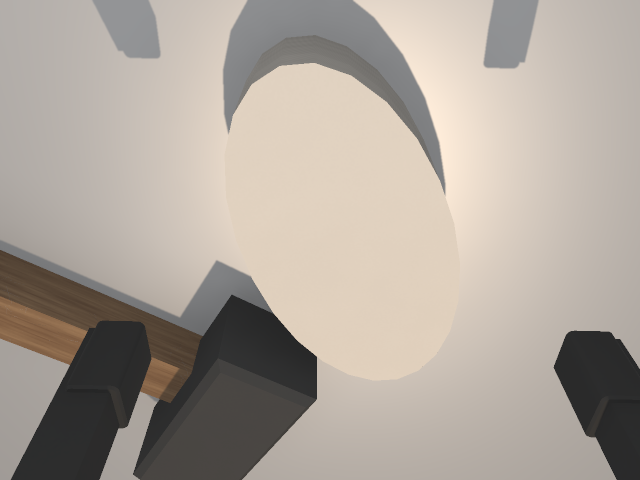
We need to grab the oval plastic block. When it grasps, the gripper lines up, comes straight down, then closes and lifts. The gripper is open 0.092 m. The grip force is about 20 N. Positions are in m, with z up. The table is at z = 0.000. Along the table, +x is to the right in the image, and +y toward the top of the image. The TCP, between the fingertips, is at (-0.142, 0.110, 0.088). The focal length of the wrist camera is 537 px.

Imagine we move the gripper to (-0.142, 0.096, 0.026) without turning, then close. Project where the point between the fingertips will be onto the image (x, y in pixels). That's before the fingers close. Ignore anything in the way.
(344, 243)

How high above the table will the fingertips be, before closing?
0.026 m

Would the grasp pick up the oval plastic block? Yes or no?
Yes
